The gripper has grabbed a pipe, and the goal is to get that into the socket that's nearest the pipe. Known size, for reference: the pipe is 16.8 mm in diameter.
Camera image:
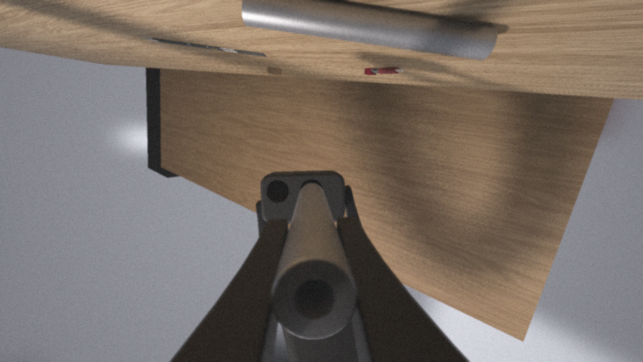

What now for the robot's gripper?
It's lined up and straight, so slide it straight in.

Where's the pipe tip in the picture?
(311,195)

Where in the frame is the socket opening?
(311,190)

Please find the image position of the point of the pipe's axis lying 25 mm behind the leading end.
(312,202)

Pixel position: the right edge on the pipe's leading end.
(324,195)

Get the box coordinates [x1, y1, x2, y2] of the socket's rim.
[300, 179, 322, 201]

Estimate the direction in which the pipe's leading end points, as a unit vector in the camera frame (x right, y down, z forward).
[-0.05, -0.07, 1.00]

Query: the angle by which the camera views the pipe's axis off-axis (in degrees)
9

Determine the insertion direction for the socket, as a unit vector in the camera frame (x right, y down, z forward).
[-0.05, -0.07, 1.00]

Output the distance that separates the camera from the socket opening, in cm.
20.6 cm

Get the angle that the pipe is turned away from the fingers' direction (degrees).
14

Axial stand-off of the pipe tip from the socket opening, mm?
Can't tell exactly from nearly end-on: probably 15 to 37 mm. A side view would help.

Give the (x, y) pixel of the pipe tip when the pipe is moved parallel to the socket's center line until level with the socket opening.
(311,190)

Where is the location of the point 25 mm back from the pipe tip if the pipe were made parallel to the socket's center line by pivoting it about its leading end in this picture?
(312,202)
